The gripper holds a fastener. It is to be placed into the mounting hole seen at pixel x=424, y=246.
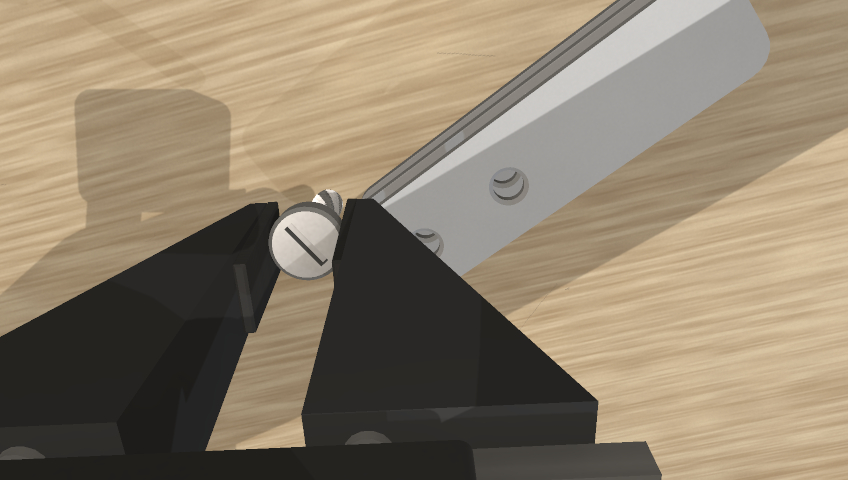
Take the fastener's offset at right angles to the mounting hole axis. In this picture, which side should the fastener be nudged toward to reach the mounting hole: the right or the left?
It should be nudged toward the right.
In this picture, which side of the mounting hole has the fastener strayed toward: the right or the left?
It has strayed toward the left.
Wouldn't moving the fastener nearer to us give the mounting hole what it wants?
No
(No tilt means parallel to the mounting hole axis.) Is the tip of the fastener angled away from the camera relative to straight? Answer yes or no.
yes
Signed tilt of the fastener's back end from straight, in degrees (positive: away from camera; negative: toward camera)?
-9.6°
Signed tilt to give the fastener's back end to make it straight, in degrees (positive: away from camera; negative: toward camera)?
+9.6°
